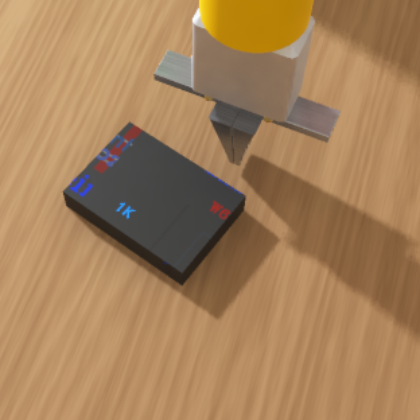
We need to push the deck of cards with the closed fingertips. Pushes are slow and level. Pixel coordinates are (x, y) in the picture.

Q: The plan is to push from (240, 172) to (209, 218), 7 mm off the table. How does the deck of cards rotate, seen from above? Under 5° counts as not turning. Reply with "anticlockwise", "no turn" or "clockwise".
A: clockwise
